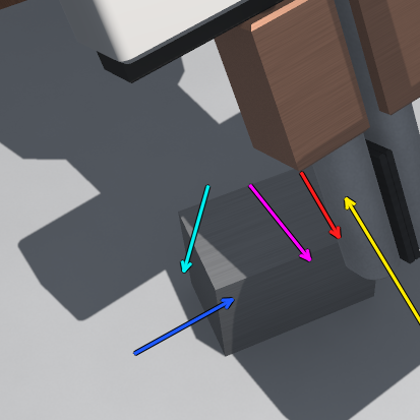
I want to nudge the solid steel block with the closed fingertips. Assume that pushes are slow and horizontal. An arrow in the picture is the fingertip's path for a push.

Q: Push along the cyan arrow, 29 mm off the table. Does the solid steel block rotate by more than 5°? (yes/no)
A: yes
